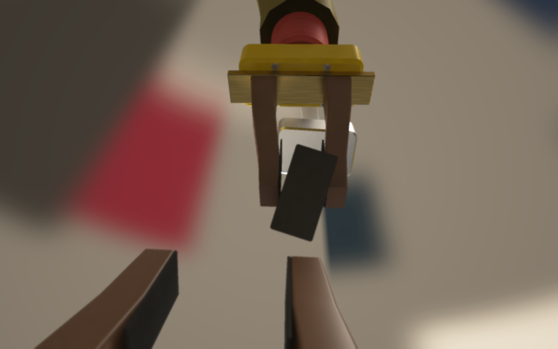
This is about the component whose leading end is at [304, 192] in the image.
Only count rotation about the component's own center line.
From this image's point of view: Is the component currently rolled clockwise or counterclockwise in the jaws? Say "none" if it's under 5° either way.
clockwise
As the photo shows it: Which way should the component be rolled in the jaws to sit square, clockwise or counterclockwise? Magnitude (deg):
counterclockwise, 17°
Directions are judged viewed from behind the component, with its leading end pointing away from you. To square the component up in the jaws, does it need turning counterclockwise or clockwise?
clockwise
